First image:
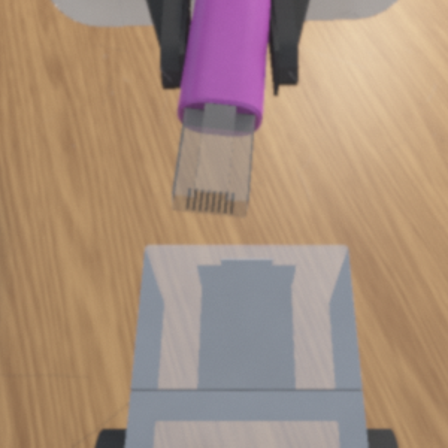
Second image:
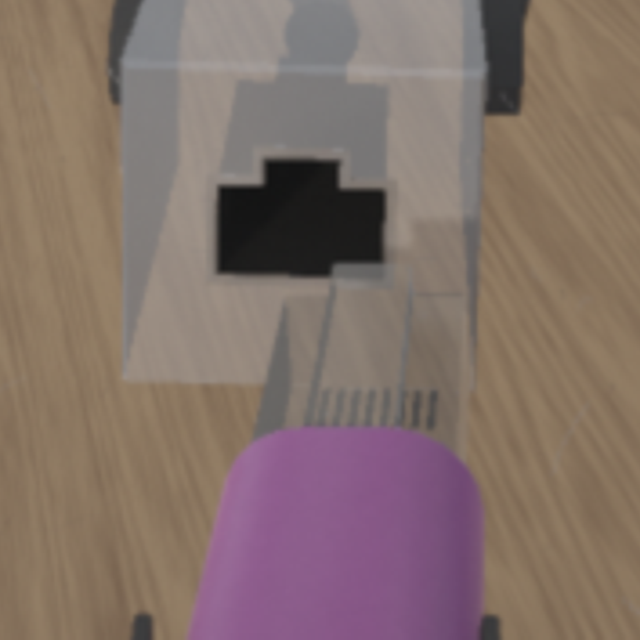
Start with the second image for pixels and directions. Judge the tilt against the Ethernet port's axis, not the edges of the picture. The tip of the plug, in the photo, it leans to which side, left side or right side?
right
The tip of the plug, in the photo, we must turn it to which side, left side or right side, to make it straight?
left
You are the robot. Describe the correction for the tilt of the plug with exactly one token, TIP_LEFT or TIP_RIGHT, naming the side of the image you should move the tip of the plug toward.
TIP_LEFT
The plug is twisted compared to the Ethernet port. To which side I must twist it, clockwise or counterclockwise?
Clockwise
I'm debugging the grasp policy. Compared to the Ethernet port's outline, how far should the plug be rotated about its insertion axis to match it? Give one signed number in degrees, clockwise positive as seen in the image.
5°
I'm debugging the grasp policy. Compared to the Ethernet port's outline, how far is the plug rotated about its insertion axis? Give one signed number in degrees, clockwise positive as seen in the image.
-5°
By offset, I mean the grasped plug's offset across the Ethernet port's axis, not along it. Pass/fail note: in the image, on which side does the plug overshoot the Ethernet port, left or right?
Right
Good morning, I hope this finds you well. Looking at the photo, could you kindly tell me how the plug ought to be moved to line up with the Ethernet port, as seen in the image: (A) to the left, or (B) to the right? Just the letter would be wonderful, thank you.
A
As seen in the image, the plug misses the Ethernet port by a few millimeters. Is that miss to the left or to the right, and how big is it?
To the right, 6 mm
